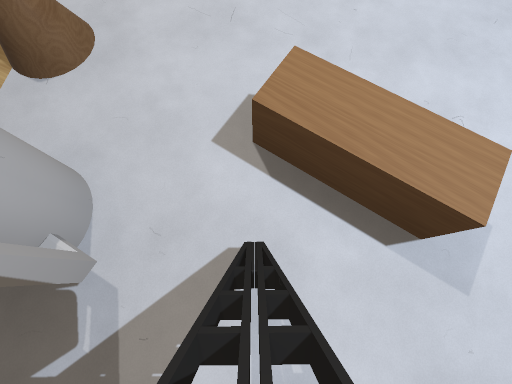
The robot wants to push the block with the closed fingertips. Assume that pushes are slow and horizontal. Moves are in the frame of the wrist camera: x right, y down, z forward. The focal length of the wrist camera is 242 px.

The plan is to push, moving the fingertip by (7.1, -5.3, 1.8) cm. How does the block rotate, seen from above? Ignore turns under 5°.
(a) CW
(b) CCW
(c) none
b
